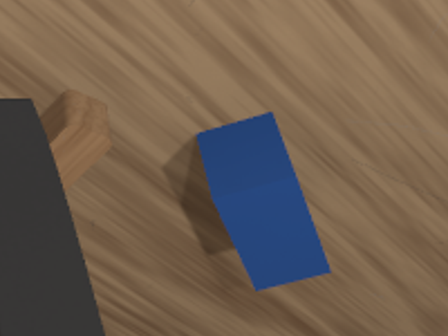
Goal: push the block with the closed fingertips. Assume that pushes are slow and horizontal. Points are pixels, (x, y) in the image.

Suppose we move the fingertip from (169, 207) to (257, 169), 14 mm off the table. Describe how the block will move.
It slides, and turns clockwise by about 45° (seen from above).
